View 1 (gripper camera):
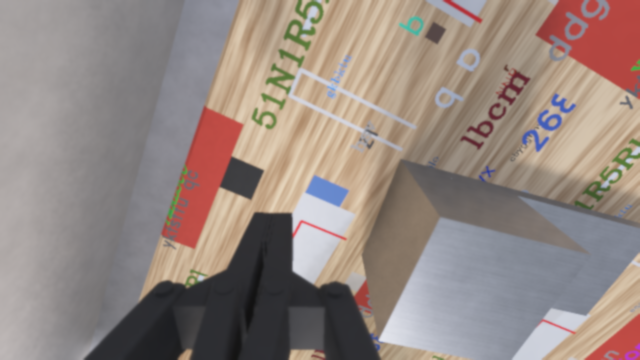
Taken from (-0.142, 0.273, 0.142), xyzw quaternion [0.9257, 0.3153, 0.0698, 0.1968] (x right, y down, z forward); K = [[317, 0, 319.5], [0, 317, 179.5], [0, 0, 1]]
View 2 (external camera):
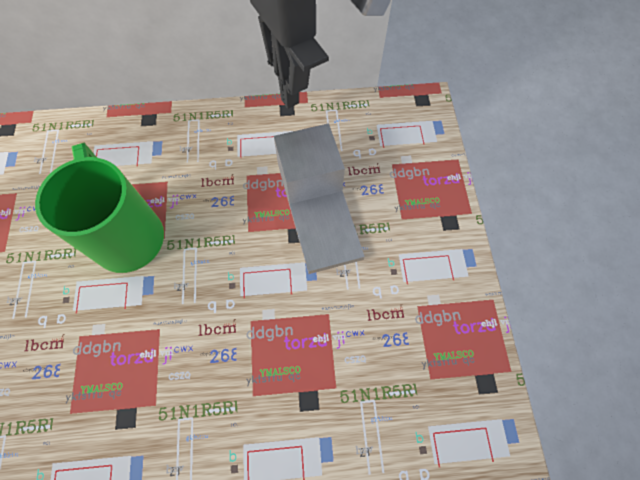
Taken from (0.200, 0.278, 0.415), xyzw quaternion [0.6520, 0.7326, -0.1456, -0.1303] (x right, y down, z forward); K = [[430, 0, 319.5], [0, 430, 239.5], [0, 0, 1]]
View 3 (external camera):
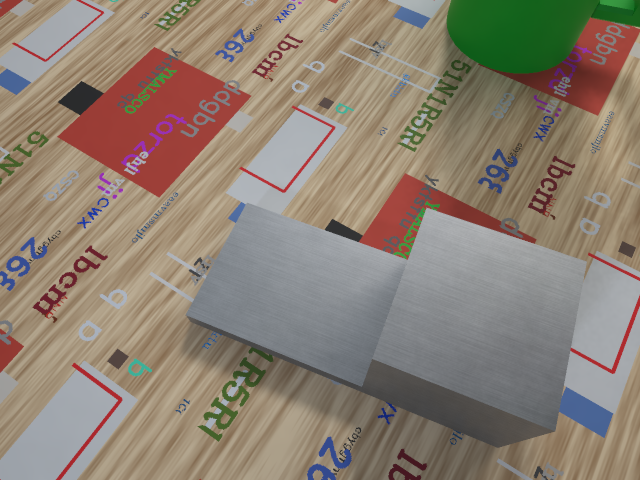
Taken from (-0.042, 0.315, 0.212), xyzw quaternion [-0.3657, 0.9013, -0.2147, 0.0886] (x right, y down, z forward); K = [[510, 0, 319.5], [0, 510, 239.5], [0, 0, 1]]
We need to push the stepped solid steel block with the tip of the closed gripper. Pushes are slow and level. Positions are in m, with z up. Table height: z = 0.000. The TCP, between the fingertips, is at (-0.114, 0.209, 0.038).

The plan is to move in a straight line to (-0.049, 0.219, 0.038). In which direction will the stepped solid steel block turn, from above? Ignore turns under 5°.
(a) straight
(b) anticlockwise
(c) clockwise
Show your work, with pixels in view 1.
The push goes from (274, 229) to (413, 291).
In view 1, it goes mostly right.
The center of mass is at (472, 255). Projected to the push's height, it's at (488, 278).
The push's line passes below the center of mass.
Pushing right, below the center of mass, turns it counterclockwise.
Answer: b

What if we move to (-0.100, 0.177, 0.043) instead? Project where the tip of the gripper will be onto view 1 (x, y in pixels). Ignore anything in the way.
(258, 304)

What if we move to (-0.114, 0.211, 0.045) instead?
(273, 237)

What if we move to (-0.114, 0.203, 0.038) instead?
(265, 239)

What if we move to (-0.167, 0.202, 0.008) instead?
(172, 138)

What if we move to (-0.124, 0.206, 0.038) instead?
(247, 222)

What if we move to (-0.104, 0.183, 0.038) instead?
(259, 284)

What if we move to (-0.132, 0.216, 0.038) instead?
(243, 192)

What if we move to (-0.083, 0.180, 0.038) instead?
(294, 310)
